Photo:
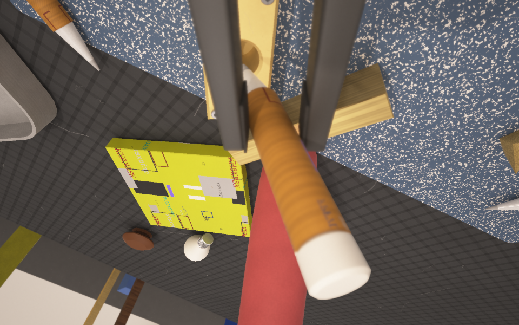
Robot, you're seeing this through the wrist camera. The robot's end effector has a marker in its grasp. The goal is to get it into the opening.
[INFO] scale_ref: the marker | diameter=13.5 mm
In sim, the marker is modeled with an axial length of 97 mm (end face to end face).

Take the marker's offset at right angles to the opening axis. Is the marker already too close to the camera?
Yes
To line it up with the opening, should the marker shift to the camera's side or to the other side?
the other side
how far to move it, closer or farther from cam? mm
farther, 7.1 mm
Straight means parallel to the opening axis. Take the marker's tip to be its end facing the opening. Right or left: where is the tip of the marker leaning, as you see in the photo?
left
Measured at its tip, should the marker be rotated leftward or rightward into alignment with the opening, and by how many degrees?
Rightward, 9°
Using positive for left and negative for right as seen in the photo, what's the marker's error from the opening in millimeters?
-1.3 mm
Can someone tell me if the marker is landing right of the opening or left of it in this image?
It's landing right of it.
